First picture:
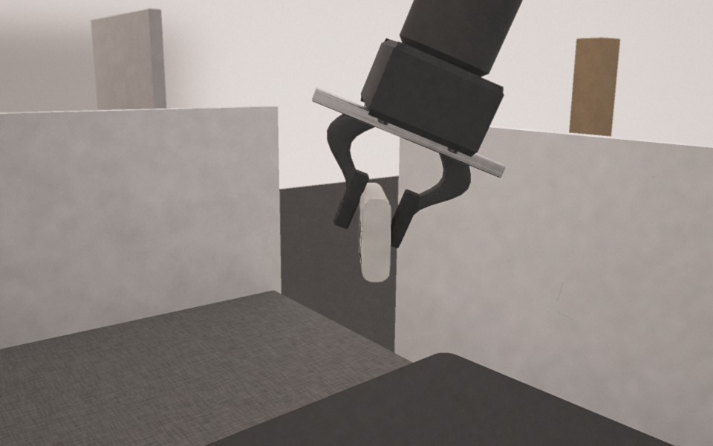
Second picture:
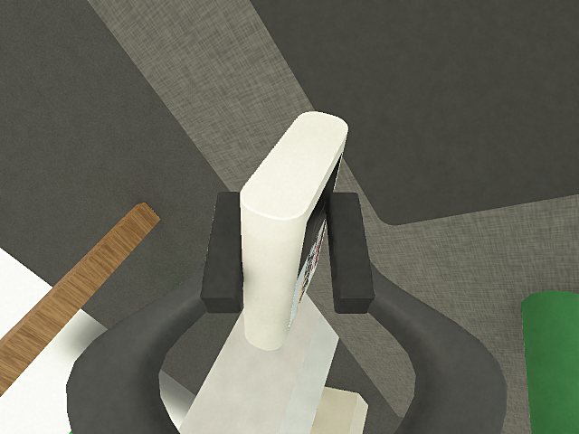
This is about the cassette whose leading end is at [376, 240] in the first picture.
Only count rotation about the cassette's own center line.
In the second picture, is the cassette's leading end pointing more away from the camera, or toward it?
away
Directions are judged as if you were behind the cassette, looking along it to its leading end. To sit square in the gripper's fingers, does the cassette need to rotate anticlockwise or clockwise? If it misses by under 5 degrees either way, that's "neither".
anticlockwise
